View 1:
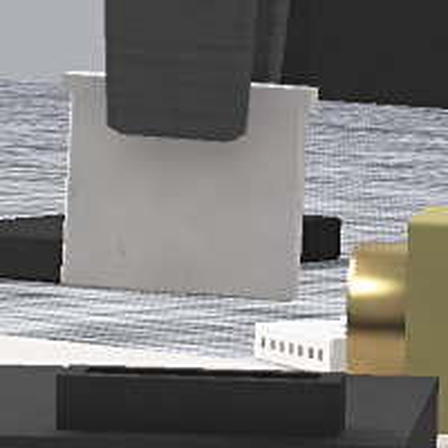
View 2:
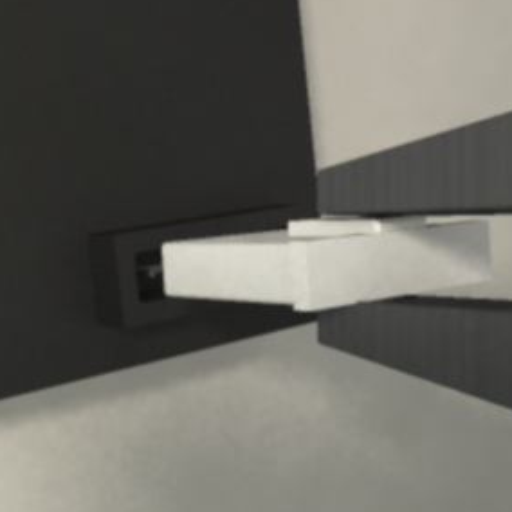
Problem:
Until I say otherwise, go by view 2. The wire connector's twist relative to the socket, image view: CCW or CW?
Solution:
CW

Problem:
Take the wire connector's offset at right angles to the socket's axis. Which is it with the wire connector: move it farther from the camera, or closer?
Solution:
Move it farther from the camera, 2.7 mm.

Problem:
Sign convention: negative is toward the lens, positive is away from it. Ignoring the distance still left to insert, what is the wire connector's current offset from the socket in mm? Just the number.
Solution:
-2.7

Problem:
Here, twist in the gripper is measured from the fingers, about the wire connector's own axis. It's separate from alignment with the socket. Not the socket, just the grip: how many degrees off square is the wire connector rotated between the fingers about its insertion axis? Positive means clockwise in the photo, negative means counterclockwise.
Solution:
-5°

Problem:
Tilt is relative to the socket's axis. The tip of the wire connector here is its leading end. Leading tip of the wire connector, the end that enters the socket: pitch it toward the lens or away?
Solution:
Away

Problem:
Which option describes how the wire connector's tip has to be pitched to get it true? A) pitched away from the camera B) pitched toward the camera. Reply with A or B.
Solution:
A
